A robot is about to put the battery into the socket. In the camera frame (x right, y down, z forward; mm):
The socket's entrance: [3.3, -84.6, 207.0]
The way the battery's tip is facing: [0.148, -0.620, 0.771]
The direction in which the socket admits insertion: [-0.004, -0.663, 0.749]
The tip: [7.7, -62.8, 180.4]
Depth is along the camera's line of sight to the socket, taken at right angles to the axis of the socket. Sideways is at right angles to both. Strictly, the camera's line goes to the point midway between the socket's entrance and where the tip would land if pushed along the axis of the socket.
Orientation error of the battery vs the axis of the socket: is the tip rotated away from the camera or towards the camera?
Away
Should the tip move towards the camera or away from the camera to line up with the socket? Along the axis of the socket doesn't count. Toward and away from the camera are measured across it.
Away
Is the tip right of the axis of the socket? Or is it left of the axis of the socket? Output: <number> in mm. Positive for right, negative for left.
4
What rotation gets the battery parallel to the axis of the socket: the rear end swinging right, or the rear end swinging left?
Right
